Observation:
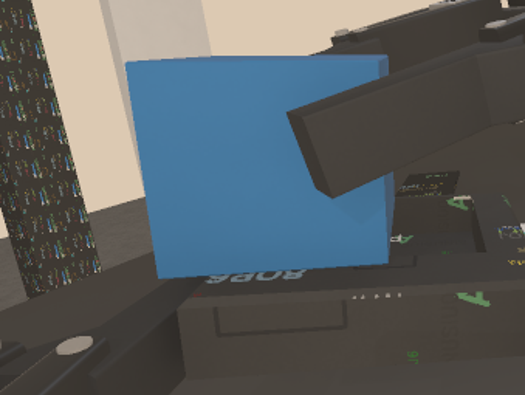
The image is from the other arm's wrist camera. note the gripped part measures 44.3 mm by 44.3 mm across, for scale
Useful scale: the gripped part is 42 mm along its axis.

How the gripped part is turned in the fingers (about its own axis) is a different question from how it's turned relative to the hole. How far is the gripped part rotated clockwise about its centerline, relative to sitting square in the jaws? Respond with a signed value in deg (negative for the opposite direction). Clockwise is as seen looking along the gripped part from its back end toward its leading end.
30

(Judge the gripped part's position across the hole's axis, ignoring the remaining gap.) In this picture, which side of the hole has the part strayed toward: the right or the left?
It has strayed toward the left.

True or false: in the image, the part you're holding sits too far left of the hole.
True

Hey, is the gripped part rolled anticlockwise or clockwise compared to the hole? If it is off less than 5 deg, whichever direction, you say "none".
none

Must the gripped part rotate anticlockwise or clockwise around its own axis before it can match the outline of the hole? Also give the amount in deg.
2 deg clockwise

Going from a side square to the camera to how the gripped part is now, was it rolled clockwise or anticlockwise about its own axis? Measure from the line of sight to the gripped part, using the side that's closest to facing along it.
Clockwise

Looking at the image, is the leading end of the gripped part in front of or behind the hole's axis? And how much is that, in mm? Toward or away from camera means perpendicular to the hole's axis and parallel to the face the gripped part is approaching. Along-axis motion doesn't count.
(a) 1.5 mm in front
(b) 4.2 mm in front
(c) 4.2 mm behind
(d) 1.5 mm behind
b

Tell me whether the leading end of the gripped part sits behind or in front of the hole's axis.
In front

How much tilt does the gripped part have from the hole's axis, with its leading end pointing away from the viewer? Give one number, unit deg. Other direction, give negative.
1
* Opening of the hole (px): (391, 222)
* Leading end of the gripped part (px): (300, 233)
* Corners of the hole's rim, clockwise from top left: (319, 201), (471, 195), (486, 252), (273, 262)
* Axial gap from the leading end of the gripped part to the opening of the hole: 1.1 mm
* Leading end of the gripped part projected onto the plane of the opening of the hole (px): (300, 237)
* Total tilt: 1 deg
